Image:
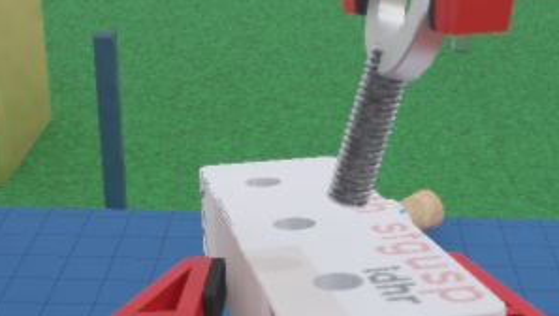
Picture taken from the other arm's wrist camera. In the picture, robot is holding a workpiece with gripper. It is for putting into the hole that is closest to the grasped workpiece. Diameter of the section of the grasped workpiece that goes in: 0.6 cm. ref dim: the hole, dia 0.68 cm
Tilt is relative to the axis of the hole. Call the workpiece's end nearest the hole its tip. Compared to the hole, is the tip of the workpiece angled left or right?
Left.
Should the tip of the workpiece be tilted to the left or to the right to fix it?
The tip should be tilted to the right.
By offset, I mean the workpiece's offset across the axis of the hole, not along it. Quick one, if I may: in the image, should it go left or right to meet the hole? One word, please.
left
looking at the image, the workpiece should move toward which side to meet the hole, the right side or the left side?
the left side
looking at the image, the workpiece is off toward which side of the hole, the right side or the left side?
the right side
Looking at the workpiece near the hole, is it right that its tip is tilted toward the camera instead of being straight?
No
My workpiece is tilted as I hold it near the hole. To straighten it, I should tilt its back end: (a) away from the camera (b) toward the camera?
a
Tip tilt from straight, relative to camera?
5° away from the camera.
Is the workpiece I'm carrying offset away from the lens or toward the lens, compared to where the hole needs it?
It's offset away from the lens.
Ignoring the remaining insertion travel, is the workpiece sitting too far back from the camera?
Yes.
